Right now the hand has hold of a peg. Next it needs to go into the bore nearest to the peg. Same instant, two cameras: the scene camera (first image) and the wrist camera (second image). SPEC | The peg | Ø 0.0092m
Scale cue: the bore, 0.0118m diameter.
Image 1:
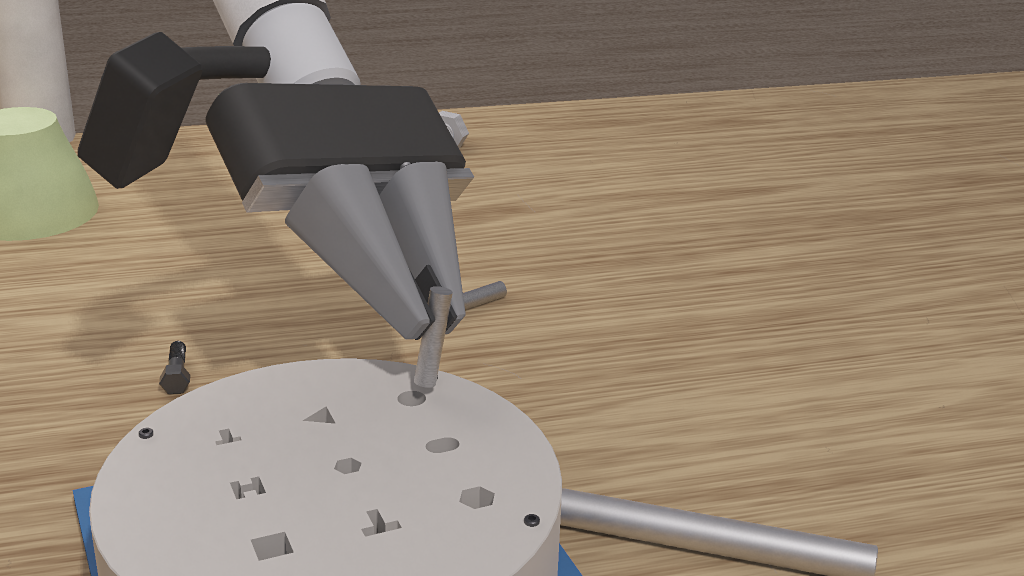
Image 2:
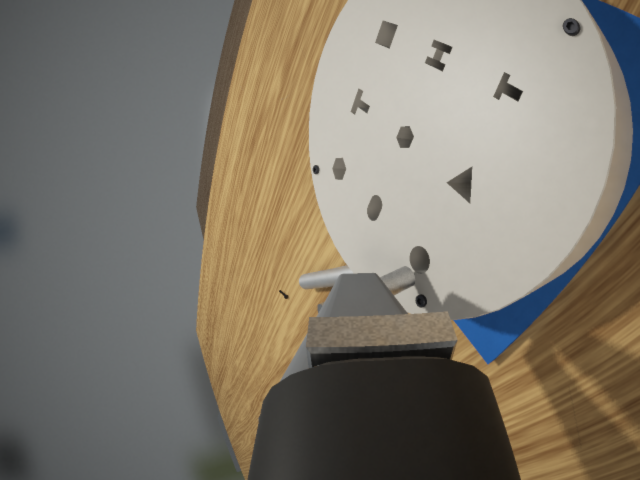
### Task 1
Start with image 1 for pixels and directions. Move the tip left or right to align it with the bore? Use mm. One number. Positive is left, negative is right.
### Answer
5.5
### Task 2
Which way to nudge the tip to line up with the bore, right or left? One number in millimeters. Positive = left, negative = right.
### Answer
5.5
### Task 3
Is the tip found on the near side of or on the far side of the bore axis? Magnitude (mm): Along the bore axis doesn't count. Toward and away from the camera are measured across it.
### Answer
Far side, 4.3 mm
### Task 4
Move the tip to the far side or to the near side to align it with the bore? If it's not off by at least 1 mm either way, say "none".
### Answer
Near side
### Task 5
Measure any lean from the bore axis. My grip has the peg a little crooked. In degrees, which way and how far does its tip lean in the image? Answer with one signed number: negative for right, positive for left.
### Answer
10°
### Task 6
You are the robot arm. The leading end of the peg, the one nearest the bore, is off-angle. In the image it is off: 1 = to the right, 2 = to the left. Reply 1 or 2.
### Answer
2
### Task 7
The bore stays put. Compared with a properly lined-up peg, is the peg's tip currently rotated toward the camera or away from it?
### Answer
The tip is rotated 8° toward the camera.
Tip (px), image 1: [424, 382]
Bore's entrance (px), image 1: [411, 398]
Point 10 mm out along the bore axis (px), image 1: [411, 377]
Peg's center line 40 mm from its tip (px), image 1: [441, 292]
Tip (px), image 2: [407, 276]
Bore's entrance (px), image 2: [419, 259]
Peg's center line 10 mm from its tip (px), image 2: [389, 285]
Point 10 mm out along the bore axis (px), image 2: [402, 263]
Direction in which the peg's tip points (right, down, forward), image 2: [0.86, -0.28, 0.43]
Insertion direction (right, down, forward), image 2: [0.86, -0.08, 0.51]
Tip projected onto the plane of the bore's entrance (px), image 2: [415, 274]
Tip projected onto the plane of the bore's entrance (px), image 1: [424, 392]
